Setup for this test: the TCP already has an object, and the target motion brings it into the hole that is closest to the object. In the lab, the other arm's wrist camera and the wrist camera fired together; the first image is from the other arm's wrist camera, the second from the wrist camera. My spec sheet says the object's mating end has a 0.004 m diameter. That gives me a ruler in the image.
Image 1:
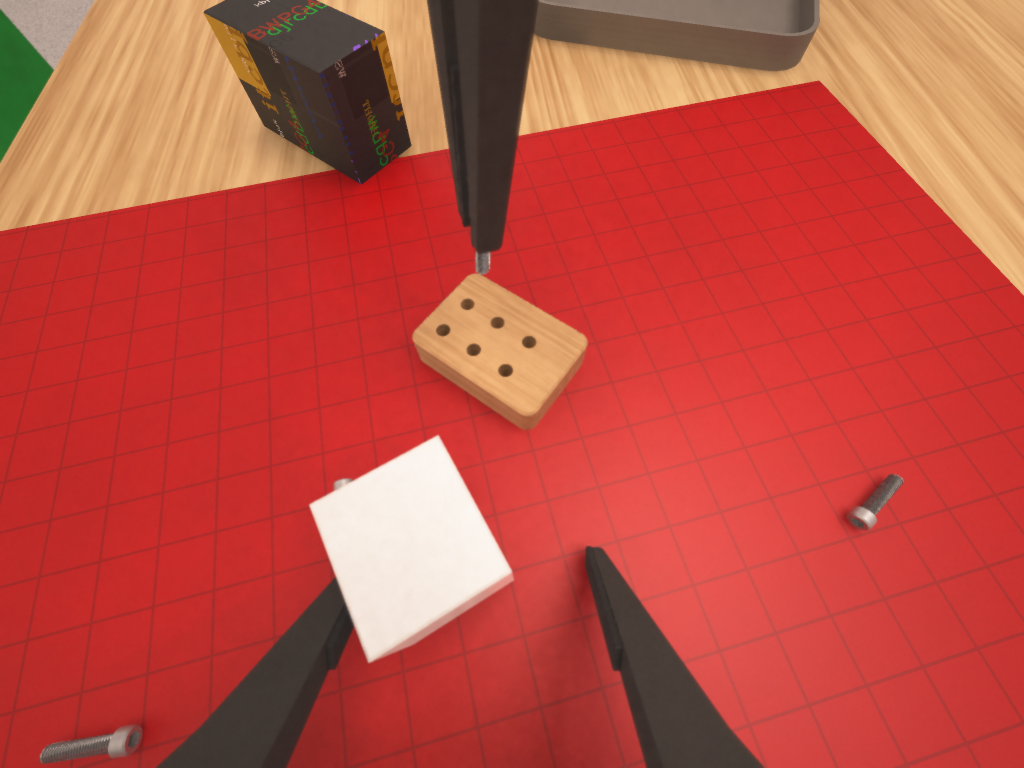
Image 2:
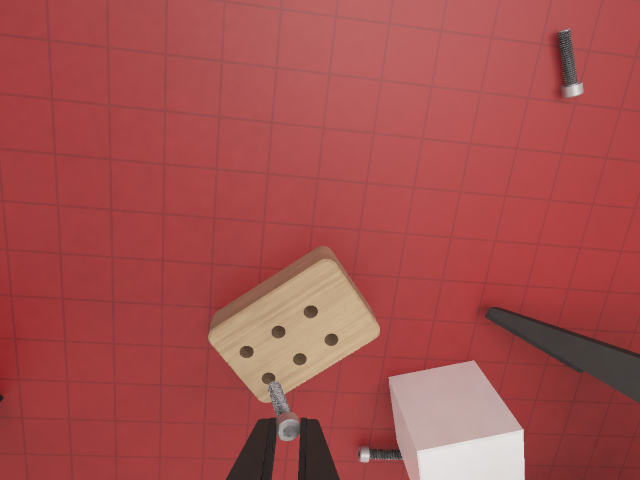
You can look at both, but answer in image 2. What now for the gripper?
Swing the object's back end 10.3° left and 3.2° farther from the camera, pivoting on its leading end. Move the object 0.0015 m right and 0.0028 m closer to the camera. Then slide it straight in.
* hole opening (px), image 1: (497, 322)
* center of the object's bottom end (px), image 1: (482, 268)
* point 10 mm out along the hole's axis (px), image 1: (496, 304)
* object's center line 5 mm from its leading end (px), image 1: (482, 258)
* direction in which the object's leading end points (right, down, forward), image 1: [-0.10, 0.30, 0.95]
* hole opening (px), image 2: (278, 332)
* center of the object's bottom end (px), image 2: (274, 386)
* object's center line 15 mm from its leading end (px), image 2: (285, 418)
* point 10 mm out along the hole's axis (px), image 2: (278, 347)
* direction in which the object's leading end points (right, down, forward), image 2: [-0.27, -0.26, 0.93]
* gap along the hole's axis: 0.0263 m
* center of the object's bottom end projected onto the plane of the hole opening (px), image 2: (274, 339)
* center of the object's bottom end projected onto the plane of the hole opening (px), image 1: (488, 321)
